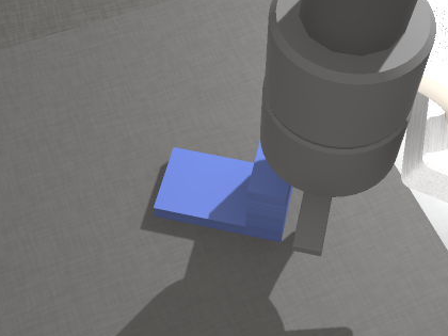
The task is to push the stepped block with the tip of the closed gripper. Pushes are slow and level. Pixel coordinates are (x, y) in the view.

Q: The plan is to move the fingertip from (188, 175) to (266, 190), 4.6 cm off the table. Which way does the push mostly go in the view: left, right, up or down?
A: right

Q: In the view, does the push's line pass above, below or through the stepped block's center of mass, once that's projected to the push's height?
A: Below it

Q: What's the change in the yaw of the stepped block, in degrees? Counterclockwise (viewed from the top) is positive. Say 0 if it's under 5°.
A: 15
